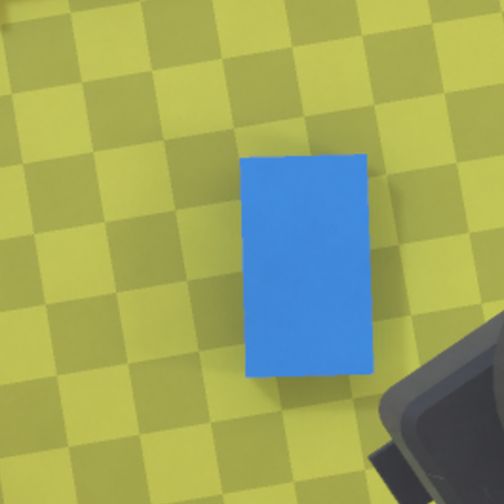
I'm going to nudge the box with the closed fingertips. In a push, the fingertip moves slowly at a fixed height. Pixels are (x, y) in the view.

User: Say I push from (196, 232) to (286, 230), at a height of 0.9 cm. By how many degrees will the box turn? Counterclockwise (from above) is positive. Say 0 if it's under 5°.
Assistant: -29
